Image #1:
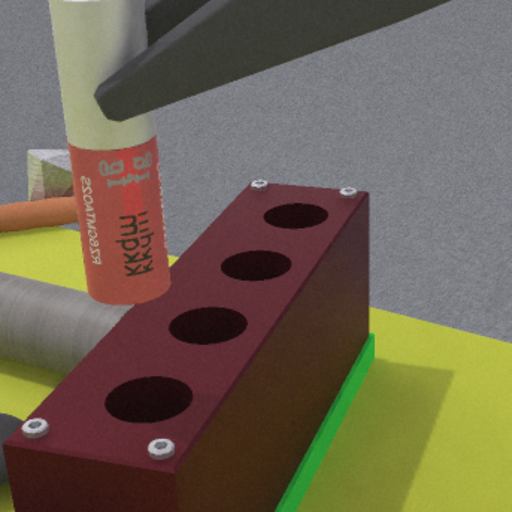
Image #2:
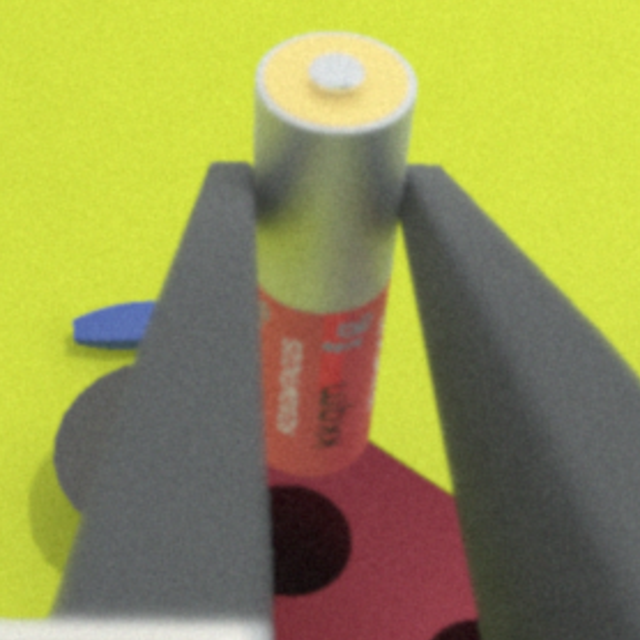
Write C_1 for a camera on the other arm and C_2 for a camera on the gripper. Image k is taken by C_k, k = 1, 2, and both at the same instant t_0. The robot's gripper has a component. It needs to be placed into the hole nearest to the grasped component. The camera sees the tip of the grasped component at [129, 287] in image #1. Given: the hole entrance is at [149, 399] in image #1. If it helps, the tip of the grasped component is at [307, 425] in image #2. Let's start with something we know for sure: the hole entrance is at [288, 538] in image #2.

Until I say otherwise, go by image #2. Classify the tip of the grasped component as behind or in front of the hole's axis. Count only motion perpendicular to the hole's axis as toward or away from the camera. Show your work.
Image #2: tip at [307, 425], hole at [288, 538]
Image #1: tip at [129, 287], hole at [149, 399]
Let g be the gap along the axis, d the offset away from image #2's camera, and s the offset to the right in image #2
s ≈ 1.5 mm
In image #2 it looks 16.2 mm out along the axis: 0.53 g + 0.85 d - 0.01 s = 16.2
In image #1 it looks 24.9 mm out along the axis: 0.85 g - 0.06 d + 0.52 s = 24.9
Solving: g = 28.5 mm, d = 1.3 mm
Answer: Behind

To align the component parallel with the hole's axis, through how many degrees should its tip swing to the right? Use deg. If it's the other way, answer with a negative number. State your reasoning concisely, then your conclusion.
Tip at [307, 425]
50 mm back along its center line: [328, 175]
If it were straight, that would be at [328, 175]
The difference has a component of 0.0 px to the left
At about 8.3 px/mm, that's 0.0 / 8.3 = 0.0 mm
Its rear end leans asin(0.0 / 50) = 0° that way
Answer: 0

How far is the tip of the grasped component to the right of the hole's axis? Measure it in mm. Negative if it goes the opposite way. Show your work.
Tip at [307, 425], hole at [288, 538]
Gap along the axis ≈ 28.5 mm
Pushed straight in, it lands at [298, 531]
Its miss has a component of 9.3 px to the right
Scale that way ≈ 6.24 px/mm
Offset = 9.3 / 6.24 = 1.5 mm
Answer: 1.5
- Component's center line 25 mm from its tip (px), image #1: [117, 181]
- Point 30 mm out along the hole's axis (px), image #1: [136, 283]
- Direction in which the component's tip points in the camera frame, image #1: [0.04, 0.88, 0.47]
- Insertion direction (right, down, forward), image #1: [0.04, 0.88, 0.47]
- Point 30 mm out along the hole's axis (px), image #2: [297, 425]
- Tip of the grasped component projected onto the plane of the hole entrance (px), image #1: [142, 396]

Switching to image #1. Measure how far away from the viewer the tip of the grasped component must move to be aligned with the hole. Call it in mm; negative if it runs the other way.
-1.3

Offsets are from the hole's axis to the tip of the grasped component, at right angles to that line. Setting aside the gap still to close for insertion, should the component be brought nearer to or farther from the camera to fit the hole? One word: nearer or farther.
nearer
